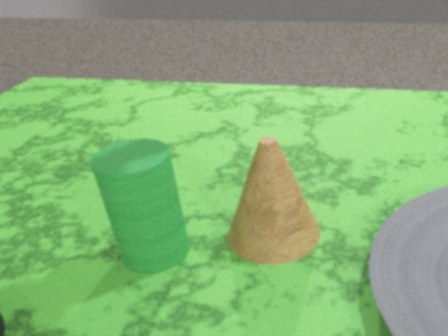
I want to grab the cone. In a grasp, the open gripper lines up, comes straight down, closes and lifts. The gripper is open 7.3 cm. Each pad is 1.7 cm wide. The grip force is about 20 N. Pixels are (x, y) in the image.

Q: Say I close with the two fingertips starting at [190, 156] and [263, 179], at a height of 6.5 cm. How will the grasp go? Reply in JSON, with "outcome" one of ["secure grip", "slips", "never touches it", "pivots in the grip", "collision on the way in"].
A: {"outcome": "collision on the way in"}
